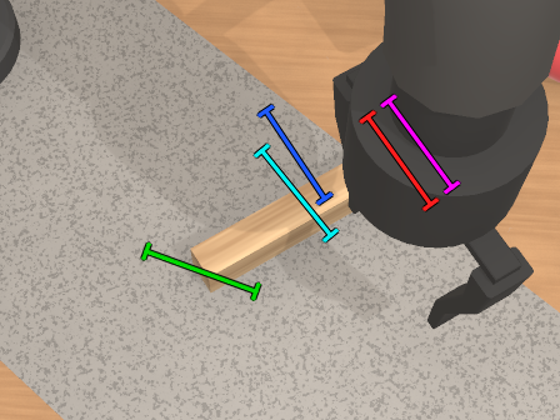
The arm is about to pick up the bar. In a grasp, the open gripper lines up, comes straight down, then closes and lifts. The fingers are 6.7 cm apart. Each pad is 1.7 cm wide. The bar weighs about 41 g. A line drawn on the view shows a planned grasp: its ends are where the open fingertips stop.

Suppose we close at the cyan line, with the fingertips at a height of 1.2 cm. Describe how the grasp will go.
It's held firmly, and lifts cleanly.
